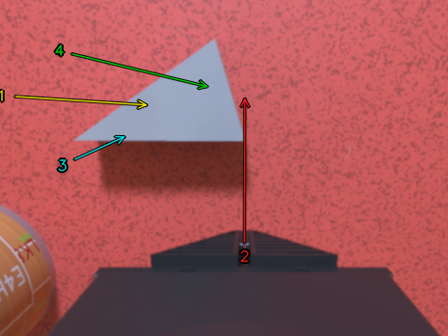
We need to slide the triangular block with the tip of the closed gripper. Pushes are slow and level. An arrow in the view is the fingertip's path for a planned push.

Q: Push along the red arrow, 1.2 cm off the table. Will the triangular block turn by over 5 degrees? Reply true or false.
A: true
